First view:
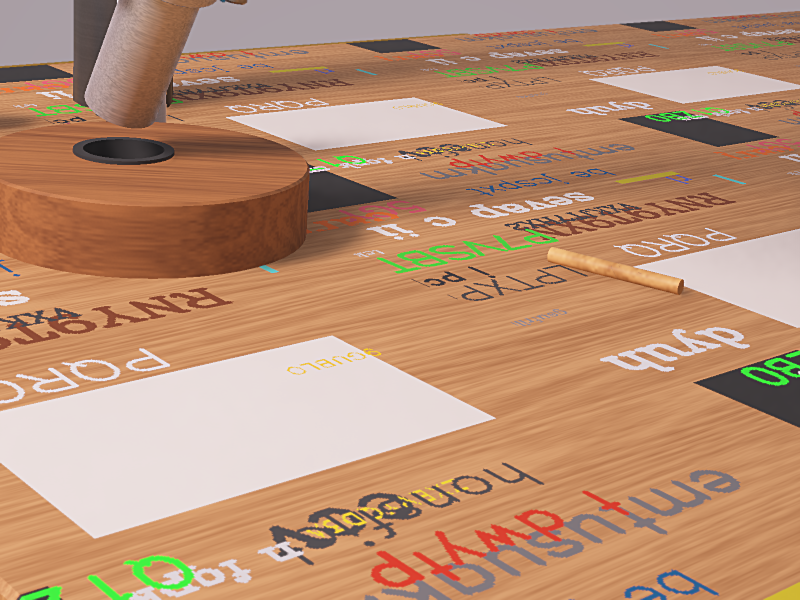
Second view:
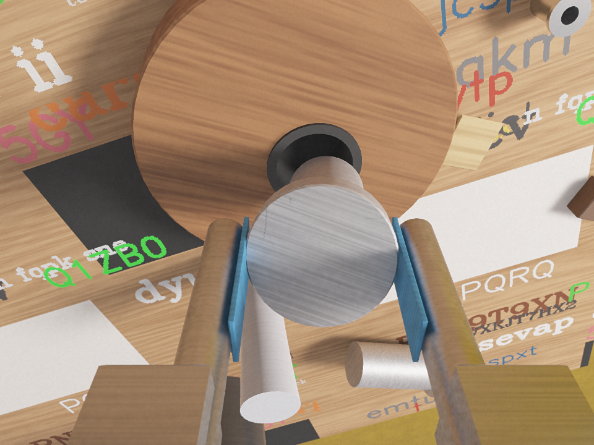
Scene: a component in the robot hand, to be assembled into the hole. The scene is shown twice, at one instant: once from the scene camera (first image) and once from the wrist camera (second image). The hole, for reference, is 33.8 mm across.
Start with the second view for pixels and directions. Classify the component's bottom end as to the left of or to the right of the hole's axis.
Right
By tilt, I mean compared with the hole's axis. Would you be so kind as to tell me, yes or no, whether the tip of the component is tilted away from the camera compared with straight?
Yes
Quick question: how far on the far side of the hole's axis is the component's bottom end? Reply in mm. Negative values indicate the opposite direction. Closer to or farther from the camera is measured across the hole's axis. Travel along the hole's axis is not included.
0.9
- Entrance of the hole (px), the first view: (123, 148)
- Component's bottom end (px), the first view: (120, 106)
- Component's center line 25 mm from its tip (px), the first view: (139, 56)
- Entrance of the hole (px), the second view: (315, 167)
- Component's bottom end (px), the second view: (325, 193)
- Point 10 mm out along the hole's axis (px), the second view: (318, 181)
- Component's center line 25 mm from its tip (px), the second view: (324, 210)
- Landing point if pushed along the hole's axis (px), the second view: (318, 168)
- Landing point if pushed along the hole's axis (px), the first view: (120, 148)
